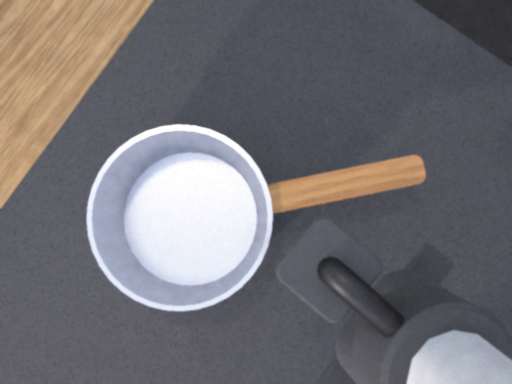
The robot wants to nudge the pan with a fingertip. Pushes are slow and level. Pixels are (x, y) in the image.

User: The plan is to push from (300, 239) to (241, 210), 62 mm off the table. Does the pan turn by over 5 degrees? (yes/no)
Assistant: yes
